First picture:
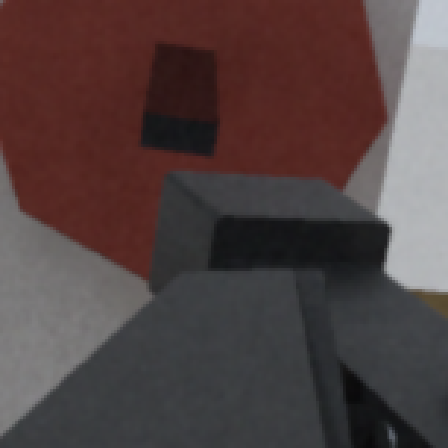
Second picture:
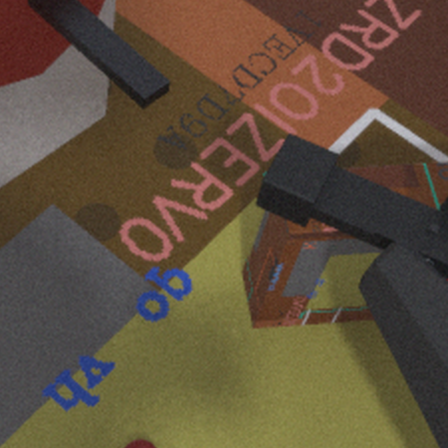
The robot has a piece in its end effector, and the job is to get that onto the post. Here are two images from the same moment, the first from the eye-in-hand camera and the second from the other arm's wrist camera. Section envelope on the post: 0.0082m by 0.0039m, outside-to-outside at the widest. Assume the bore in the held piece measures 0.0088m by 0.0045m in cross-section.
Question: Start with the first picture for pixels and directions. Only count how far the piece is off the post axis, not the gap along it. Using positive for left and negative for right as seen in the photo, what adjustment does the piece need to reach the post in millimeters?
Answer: +5.5 mm
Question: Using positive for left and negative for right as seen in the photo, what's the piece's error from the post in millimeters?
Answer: -5.5 mm
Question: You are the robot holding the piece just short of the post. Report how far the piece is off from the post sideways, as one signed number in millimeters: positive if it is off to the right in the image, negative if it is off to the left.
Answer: +5.5 mm
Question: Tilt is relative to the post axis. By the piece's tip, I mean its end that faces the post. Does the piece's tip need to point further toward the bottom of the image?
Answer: Yes
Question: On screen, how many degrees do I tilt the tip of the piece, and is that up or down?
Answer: 2°, down
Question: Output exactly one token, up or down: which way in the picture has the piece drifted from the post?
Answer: down
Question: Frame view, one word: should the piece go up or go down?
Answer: up
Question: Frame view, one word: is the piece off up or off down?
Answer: down
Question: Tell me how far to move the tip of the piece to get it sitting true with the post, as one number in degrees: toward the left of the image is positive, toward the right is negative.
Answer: -20°
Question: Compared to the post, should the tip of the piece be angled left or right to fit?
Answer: Right.
